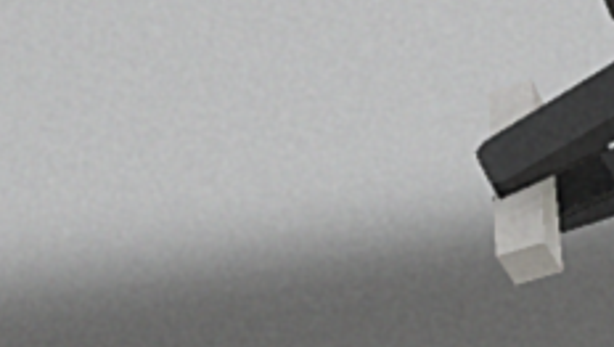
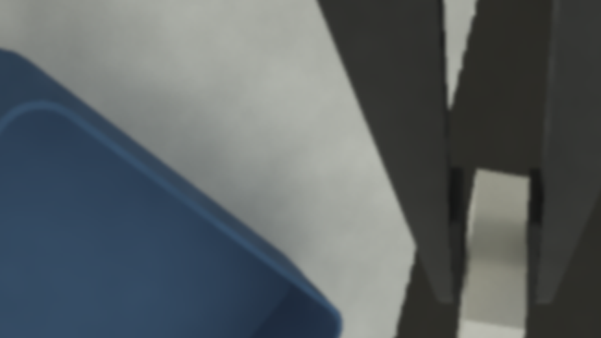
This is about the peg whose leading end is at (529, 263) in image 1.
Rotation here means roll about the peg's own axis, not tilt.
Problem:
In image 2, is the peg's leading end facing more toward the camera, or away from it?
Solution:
away
